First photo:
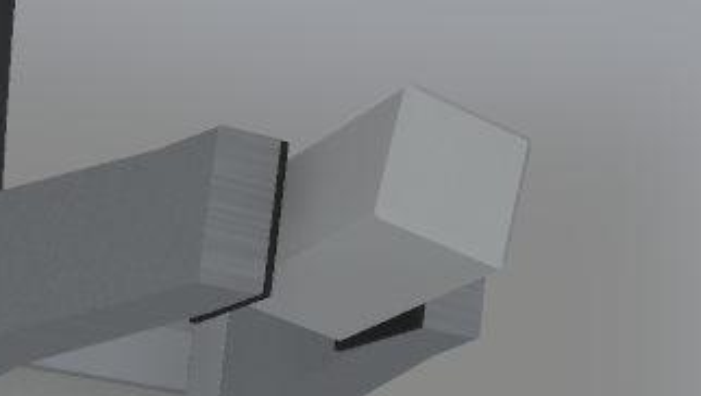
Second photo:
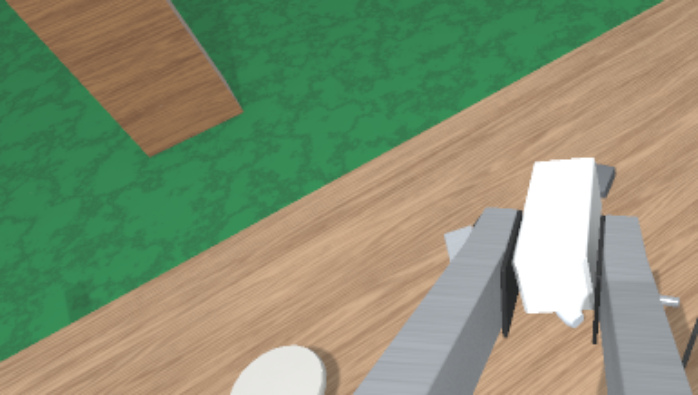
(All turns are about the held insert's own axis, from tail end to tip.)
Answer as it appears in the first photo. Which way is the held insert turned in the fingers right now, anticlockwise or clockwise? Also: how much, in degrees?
10° clockwise
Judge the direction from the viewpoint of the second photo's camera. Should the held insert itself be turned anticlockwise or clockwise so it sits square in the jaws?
Clockwise
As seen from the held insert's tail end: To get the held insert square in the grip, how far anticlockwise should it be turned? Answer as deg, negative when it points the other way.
-10
